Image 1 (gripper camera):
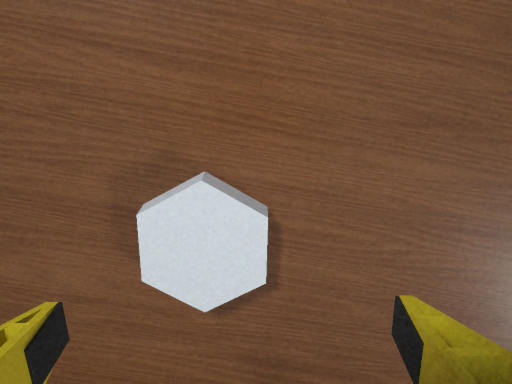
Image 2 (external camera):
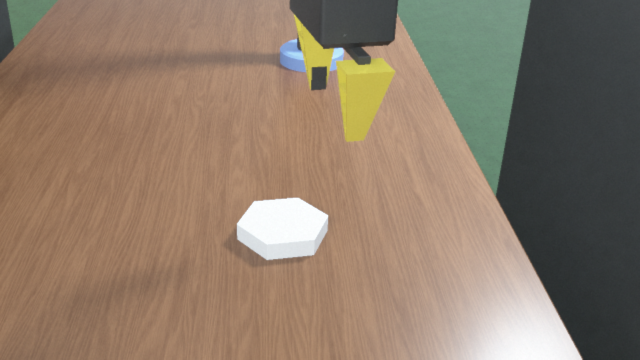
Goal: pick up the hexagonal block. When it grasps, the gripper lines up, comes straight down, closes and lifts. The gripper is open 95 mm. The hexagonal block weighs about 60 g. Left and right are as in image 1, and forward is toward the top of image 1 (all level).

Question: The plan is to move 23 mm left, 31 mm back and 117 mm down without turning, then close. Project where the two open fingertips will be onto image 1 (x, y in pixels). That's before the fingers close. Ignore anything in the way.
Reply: (117, 238) and (285, 235)

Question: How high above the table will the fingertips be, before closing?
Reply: 8 mm

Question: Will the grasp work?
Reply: Yes.

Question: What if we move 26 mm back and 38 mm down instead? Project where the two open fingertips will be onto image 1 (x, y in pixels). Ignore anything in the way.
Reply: (115, 314) and (357, 310)

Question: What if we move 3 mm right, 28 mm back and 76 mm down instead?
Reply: (146, 271) and (346, 267)

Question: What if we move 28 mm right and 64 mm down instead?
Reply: (193, 227) and (416, 223)
